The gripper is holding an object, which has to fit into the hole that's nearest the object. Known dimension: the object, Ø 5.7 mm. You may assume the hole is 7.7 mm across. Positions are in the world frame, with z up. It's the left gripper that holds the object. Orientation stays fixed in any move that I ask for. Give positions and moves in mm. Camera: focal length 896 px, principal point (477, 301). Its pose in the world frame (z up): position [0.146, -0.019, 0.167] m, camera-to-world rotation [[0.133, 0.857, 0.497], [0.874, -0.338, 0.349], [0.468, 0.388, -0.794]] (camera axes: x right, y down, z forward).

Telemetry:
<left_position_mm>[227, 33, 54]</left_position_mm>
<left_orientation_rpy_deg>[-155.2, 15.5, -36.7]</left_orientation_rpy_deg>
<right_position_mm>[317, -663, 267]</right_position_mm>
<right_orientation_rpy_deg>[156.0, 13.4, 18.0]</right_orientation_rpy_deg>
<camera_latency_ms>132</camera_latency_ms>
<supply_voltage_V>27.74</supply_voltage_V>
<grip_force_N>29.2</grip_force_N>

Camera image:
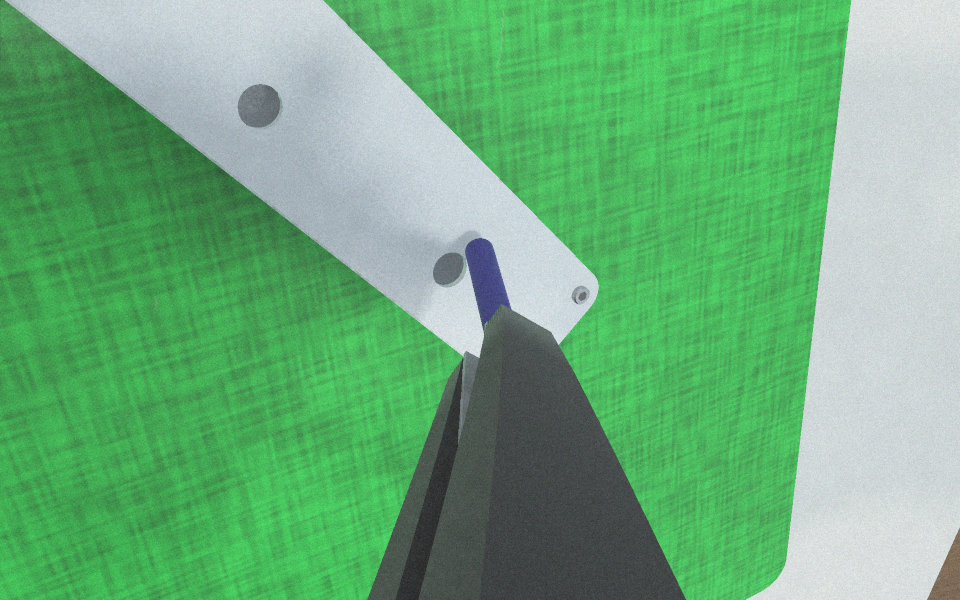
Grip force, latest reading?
29.2 N

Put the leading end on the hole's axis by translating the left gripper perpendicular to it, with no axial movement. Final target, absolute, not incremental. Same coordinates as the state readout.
[231, 28, 54]
